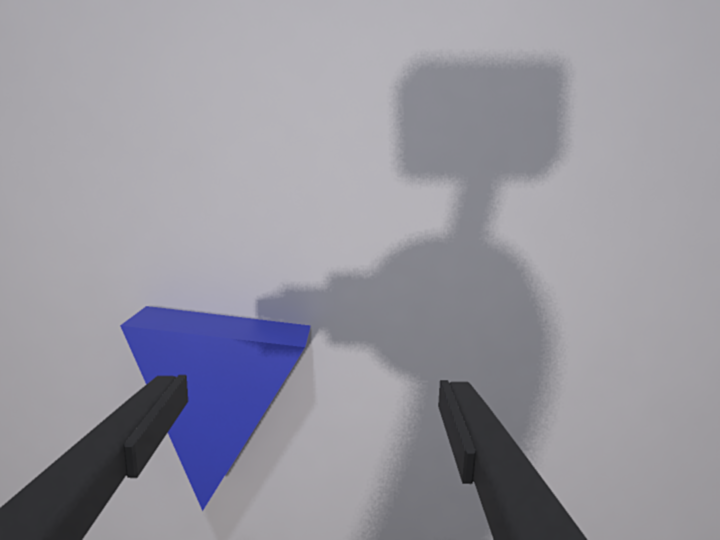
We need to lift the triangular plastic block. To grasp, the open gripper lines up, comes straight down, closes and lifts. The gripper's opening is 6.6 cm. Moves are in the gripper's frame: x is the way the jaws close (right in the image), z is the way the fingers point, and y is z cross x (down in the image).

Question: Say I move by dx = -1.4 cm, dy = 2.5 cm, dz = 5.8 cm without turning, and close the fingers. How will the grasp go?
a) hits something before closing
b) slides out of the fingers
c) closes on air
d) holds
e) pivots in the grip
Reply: a

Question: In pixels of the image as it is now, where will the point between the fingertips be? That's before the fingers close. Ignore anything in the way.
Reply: (290, 378)

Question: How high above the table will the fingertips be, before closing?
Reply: 0.9 cm
